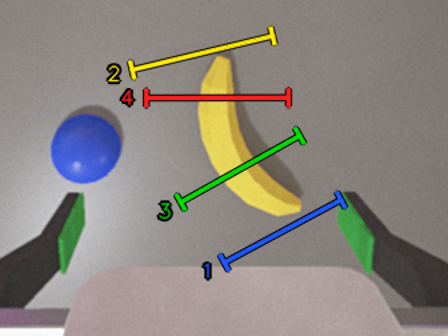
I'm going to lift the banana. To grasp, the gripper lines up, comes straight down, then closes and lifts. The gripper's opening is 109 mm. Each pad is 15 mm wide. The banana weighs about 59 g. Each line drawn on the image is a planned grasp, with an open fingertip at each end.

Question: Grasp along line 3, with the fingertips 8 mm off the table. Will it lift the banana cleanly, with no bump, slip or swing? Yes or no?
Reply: Yes
